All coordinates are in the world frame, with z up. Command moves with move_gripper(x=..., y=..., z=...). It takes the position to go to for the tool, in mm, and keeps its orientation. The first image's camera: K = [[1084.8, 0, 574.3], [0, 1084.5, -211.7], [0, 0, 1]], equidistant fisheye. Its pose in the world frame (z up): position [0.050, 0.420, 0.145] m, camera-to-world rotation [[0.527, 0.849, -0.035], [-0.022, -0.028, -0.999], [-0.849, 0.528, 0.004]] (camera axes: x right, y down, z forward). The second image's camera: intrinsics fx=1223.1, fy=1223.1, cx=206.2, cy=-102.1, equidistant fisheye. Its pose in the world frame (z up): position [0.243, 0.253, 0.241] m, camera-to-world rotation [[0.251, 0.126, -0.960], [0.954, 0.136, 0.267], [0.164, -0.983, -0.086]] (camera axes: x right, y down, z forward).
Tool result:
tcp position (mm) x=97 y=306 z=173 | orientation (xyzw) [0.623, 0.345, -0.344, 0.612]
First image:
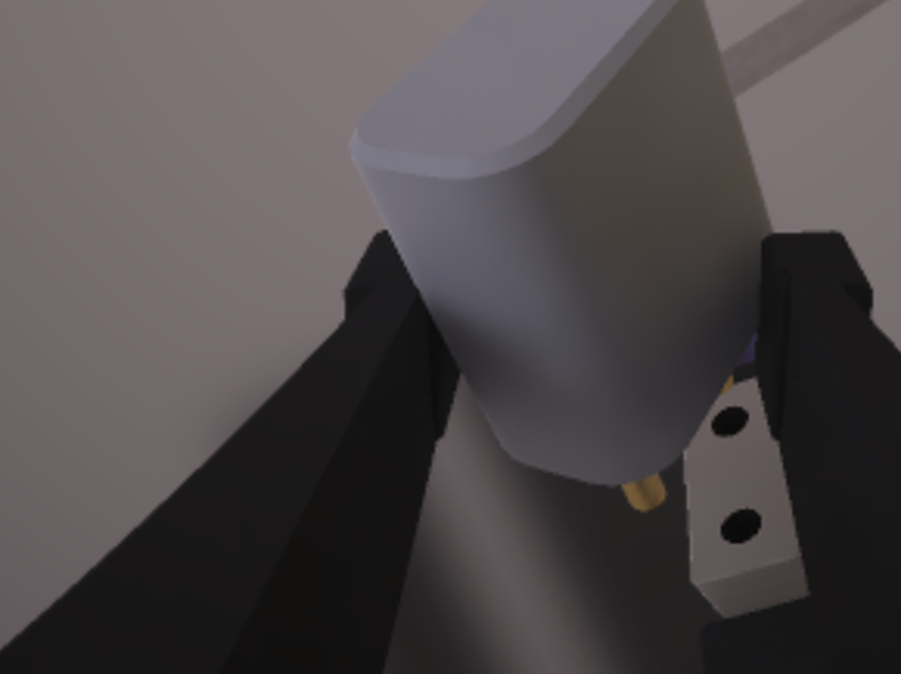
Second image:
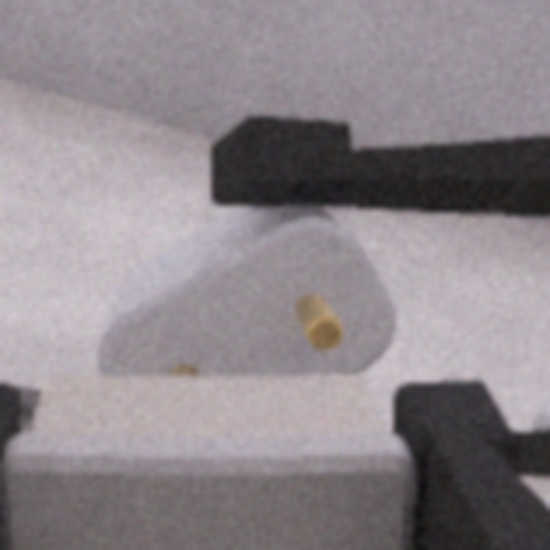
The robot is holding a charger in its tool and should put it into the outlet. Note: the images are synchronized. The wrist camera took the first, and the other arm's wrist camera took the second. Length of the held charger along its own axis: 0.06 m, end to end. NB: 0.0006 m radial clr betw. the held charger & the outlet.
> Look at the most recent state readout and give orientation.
[0.623, 0.345, -0.344, 0.612]

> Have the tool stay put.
move_gripper(x=97, y=306, z=173)
